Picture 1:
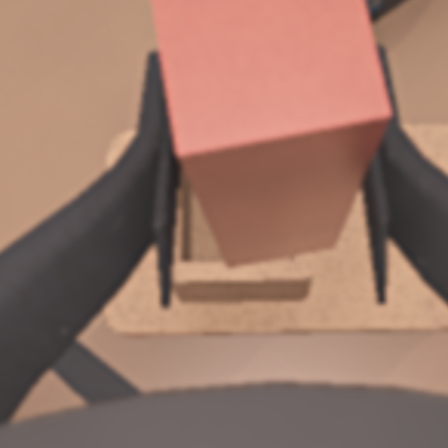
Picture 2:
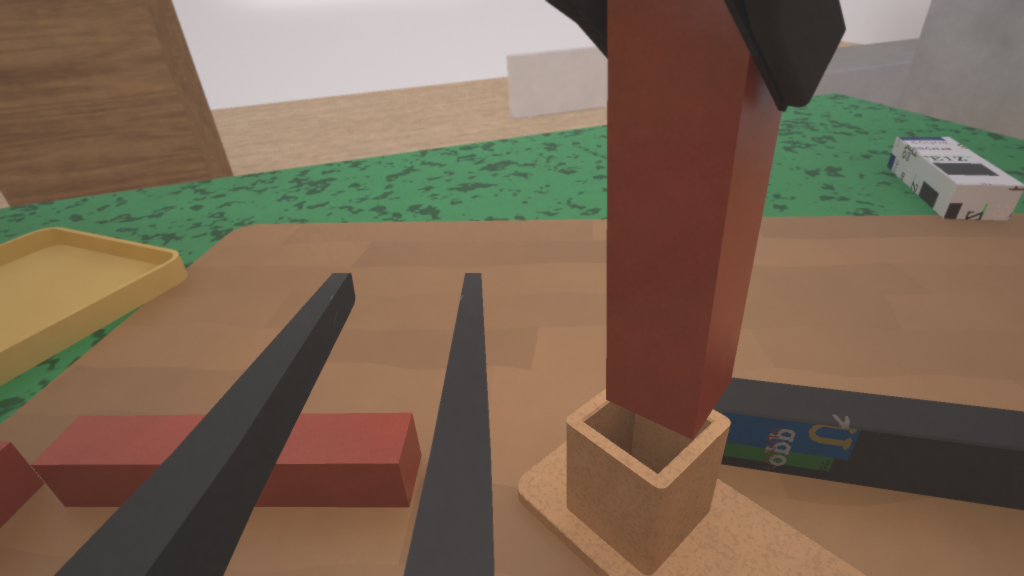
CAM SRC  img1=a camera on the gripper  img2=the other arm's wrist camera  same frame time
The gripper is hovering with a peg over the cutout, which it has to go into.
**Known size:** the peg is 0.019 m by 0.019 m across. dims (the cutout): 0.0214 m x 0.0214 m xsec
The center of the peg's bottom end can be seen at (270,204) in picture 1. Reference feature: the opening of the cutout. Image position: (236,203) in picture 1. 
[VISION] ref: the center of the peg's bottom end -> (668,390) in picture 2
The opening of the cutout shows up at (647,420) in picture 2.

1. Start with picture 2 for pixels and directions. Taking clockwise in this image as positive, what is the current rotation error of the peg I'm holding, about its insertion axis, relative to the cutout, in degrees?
-9°
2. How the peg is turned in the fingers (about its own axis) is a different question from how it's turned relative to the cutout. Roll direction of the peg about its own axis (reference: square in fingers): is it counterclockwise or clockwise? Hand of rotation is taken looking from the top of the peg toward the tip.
Counterclockwise
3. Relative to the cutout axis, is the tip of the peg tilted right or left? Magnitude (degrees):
2° right
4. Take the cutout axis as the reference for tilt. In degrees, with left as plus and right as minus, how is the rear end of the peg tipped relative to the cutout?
+2°
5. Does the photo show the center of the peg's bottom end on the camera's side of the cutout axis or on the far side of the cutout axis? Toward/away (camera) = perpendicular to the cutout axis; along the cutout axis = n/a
Camera's side
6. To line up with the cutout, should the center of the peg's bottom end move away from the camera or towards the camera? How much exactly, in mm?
6.5 mm away
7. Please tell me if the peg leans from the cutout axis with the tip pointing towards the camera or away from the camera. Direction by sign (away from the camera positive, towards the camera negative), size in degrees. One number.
+3
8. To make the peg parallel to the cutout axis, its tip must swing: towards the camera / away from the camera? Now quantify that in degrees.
3° towards
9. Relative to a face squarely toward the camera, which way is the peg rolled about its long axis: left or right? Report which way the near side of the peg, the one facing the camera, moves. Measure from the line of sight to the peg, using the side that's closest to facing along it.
Left
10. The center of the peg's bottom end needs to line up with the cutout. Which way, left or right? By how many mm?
3.7 mm left
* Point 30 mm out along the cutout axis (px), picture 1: (230,166)
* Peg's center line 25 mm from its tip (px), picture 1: (269,181)
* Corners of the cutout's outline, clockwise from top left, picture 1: (181,150), (290,147), (294,259), (180,261)
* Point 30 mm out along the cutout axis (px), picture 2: (659,318)
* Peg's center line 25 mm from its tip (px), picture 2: (678,293)
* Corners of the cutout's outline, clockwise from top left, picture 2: (583,420), (638,378), (712,421), (658,472)
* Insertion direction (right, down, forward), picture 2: [0.05, 0.84, 0.55]
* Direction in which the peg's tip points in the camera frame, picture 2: [0.09, 0.81, 0.57]
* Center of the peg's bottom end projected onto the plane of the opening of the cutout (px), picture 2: (661,444)
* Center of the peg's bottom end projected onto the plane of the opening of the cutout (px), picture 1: (271,222)
